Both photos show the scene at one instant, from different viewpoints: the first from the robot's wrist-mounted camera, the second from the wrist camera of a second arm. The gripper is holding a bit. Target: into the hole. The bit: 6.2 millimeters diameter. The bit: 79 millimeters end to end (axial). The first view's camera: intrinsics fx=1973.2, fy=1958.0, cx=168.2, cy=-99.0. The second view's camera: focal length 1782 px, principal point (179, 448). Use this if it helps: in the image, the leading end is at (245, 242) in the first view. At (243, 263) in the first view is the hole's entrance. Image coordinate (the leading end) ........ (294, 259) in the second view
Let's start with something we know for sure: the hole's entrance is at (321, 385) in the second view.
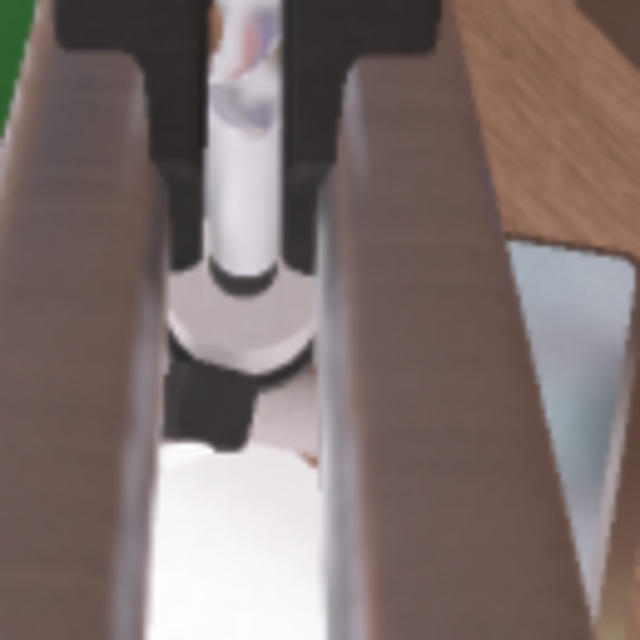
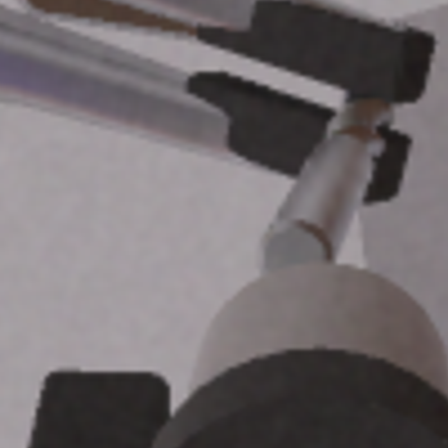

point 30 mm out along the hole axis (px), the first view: (243, 204)
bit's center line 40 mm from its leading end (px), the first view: (245, 71)
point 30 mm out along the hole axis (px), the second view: (325, 255)
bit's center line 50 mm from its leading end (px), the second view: (356, 135)
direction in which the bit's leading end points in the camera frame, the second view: [-0.19, 0.36, -0.92]
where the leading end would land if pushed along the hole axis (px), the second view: (284, 375)
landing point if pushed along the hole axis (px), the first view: (245, 289)

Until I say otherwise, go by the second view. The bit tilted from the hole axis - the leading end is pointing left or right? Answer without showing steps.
left

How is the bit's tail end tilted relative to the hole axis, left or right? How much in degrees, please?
right, 6°

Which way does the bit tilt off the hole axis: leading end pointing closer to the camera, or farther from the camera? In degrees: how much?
closer, 1°

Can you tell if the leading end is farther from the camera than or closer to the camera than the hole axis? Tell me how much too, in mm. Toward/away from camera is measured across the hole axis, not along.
closer, 0.6 mm

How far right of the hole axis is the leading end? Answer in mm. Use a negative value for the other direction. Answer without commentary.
-2.5

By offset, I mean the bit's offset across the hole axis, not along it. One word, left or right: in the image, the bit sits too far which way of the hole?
left

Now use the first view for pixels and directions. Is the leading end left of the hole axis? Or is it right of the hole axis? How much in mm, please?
right, 0.1 mm

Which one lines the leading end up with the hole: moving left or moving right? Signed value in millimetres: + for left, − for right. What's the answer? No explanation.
0.1
